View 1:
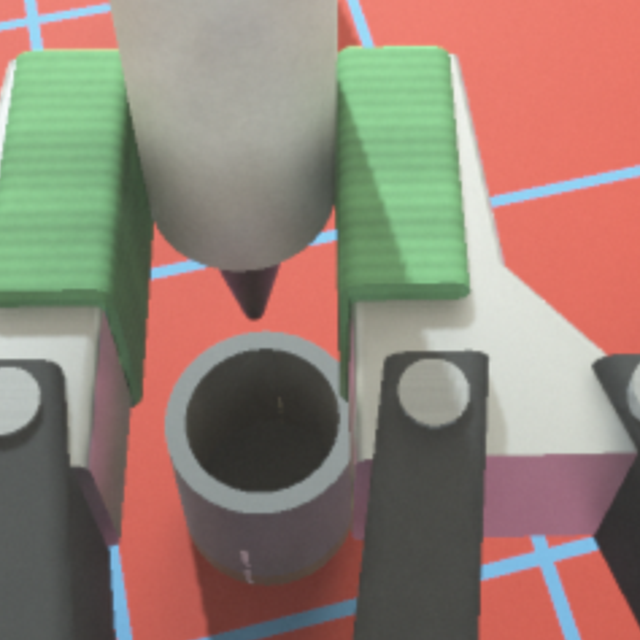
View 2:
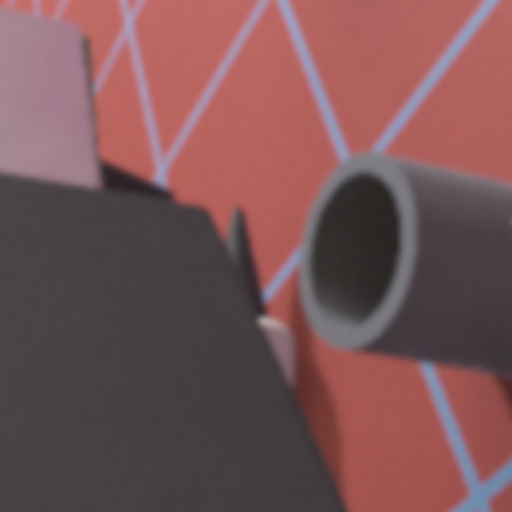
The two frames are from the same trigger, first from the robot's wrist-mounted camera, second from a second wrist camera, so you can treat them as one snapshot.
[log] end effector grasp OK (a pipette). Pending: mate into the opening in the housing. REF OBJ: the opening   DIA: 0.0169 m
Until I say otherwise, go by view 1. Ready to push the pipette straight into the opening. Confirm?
Yes. It's lined up and straight, so push it straight in.
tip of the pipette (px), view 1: (254, 311)
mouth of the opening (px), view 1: (262, 418)
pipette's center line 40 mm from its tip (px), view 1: (228, 40)
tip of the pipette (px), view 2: (171, 200)
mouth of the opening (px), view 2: (353, 249)
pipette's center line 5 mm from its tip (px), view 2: (127, 190)
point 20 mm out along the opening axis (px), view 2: (184, 215)
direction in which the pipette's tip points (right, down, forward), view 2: [0.94, 0.21, 0.28]
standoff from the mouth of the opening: 0.0214 m
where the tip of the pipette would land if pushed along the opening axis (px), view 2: (351, 237)
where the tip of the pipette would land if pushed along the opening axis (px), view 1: (263, 405)
